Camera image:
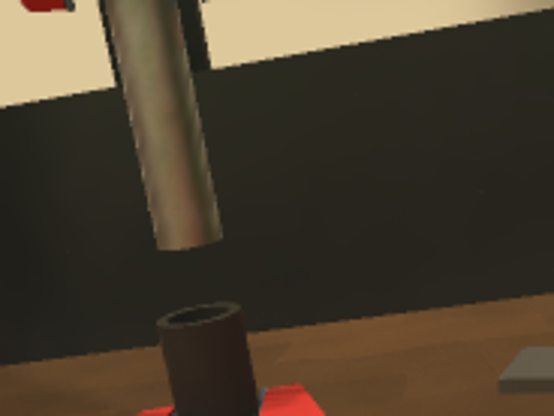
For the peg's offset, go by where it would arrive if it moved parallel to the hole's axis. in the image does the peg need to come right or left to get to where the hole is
left
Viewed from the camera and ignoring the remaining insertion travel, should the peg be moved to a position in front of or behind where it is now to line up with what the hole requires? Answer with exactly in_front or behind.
behind
